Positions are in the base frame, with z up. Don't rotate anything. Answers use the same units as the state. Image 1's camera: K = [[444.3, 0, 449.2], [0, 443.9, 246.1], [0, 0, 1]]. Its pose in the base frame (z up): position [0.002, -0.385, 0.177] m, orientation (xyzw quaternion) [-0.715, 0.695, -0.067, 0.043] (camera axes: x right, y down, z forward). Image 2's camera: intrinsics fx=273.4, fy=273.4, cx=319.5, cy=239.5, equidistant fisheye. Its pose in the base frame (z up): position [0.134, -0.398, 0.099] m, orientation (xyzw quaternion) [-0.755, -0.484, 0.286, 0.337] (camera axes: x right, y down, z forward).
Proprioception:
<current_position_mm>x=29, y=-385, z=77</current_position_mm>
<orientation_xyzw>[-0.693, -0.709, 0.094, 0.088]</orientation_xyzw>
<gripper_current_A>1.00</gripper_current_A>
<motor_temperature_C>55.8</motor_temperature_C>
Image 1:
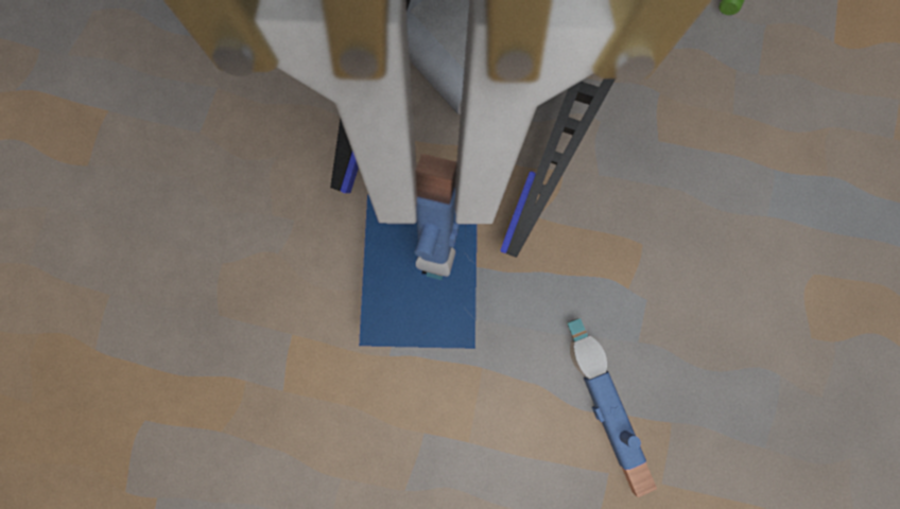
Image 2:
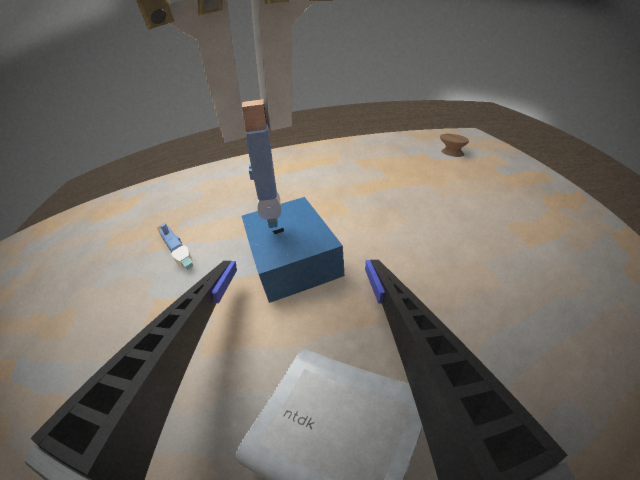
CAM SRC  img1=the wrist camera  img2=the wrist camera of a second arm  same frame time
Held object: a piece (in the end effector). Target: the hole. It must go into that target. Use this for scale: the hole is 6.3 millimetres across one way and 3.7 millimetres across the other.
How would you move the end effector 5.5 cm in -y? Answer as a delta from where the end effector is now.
x=0, y=-55, z=0
